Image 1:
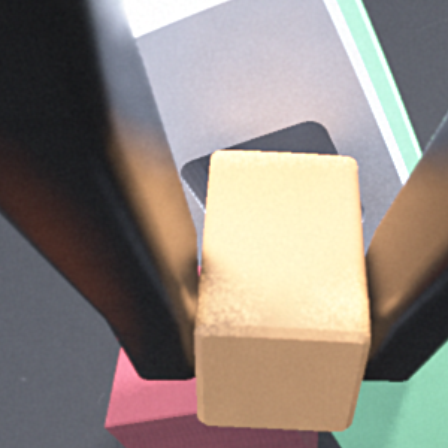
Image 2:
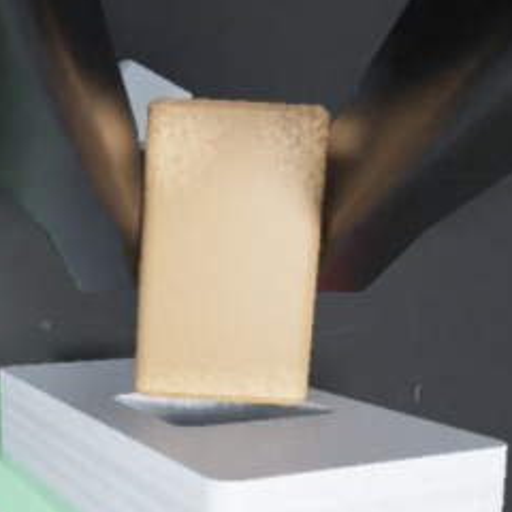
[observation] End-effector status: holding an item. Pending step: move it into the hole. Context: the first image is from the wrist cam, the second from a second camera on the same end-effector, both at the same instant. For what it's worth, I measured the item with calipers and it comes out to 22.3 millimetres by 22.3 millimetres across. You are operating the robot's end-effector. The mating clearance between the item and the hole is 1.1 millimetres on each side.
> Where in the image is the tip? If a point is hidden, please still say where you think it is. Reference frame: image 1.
[281, 202]
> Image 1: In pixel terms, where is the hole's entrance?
[275, 194]
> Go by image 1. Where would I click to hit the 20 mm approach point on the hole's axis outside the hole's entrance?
[281, 284]
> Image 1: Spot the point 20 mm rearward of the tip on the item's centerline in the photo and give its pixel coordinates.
[280, 293]
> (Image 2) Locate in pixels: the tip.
[215, 386]
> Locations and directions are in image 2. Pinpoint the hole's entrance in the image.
[220, 403]
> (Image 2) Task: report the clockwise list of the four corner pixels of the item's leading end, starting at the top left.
[144, 370], [278, 377], [298, 404], [141, 396]
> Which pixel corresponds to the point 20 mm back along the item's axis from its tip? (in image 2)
[225, 241]
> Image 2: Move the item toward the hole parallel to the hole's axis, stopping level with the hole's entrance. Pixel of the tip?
[215, 404]
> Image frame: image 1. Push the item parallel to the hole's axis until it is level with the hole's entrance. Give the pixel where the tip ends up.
[280, 192]
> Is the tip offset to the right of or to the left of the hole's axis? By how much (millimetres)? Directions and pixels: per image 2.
Left, 0.7 mm
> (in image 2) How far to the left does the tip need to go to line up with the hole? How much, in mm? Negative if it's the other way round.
-0.7
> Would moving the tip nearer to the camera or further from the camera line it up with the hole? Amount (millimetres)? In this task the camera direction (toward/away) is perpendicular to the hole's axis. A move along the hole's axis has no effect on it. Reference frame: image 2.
Further, 0.5 mm
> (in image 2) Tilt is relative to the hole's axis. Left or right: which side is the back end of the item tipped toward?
Right
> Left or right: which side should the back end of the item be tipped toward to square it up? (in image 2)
Left
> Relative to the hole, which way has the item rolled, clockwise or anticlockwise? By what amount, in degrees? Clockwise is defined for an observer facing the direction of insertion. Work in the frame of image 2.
Clockwise, 25 degrees
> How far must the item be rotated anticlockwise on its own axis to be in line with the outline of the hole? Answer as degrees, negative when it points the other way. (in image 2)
+25
